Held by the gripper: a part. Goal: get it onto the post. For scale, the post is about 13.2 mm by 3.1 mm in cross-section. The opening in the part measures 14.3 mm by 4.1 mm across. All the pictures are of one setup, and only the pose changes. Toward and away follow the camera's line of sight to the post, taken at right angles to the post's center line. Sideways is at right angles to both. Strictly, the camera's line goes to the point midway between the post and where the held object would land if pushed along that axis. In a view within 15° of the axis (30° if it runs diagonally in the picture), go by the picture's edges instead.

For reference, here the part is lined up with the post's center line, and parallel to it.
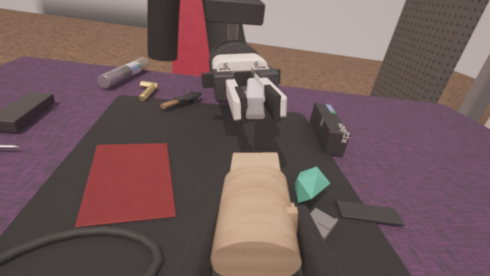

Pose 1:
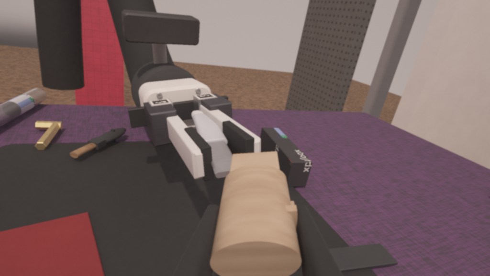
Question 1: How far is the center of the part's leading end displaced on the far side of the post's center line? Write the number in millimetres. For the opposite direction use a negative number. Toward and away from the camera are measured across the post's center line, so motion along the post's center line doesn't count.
-1

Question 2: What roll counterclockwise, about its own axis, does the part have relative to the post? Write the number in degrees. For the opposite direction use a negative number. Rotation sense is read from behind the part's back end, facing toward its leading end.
4

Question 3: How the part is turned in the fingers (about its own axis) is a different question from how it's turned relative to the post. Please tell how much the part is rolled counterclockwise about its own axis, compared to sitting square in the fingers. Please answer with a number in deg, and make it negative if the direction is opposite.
4

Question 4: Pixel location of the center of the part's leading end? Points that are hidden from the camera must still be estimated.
(255, 162)

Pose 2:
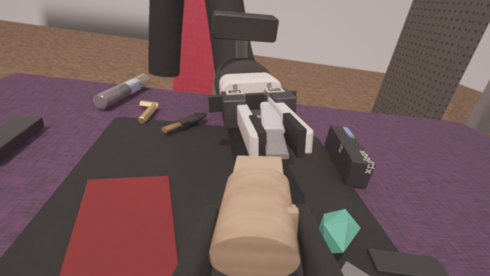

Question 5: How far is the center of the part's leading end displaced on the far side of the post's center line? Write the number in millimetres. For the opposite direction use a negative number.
-7

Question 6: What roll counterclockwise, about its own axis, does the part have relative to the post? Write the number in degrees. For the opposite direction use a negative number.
-1

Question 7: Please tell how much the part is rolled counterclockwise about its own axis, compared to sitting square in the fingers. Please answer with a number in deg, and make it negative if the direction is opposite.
-1

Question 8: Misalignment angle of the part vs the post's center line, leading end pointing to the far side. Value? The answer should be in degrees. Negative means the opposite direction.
1

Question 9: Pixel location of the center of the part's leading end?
(258, 166)

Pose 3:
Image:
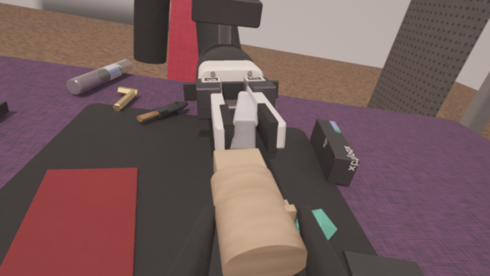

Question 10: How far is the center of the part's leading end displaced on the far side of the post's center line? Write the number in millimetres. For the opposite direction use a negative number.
-1

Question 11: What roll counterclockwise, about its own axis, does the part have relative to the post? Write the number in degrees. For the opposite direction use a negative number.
-2

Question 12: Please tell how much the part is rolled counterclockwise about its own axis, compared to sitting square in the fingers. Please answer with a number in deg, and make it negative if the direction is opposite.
-4

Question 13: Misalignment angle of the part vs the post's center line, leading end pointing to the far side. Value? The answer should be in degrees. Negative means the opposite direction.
-3

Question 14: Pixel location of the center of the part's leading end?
(236, 159)

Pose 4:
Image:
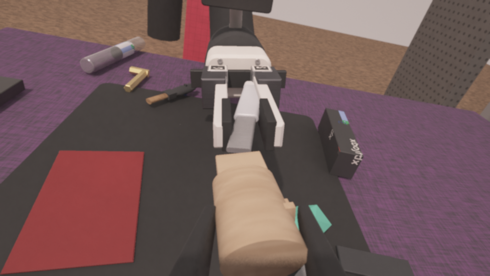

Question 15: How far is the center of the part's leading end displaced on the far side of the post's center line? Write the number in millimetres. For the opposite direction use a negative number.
-1

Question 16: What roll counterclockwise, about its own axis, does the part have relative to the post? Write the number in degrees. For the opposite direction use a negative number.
3

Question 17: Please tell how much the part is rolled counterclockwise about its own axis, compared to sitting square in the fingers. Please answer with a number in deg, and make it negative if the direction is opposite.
0

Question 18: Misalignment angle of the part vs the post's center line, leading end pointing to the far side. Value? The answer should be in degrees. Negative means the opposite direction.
8

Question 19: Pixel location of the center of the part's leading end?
(238, 163)

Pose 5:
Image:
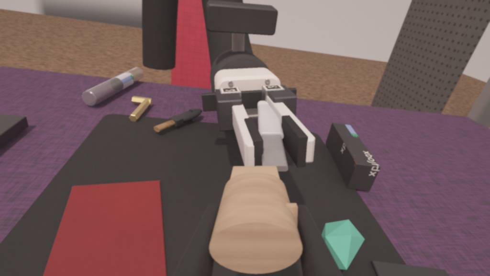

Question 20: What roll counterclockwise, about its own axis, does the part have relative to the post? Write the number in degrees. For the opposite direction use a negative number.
0

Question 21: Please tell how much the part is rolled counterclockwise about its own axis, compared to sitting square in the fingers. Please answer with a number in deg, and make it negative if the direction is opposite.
0

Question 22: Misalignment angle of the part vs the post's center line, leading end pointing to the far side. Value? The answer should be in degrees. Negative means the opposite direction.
12

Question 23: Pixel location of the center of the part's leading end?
(254, 176)

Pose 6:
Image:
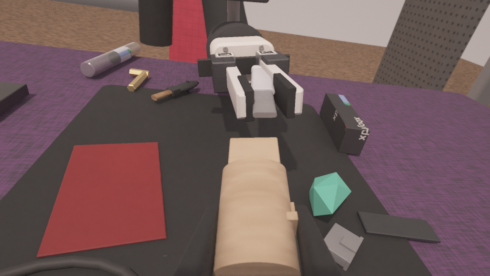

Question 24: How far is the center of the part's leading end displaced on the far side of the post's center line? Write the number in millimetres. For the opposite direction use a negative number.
4

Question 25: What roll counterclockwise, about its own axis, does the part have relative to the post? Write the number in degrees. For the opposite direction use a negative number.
0

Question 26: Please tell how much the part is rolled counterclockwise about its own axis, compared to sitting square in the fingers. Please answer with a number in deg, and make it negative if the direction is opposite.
0

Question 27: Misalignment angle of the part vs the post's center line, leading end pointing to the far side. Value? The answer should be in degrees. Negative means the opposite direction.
-12

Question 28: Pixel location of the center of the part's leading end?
(253, 146)

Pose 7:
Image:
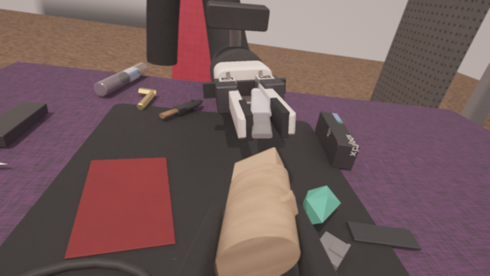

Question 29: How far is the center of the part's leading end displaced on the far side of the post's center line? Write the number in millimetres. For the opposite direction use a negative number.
-5

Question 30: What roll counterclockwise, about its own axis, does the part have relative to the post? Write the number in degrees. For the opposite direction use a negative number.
25

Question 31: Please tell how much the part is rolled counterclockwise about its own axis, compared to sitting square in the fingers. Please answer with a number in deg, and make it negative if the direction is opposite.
25

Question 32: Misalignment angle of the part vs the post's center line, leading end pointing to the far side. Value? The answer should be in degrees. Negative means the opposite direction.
2

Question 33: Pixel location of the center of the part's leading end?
(259, 164)
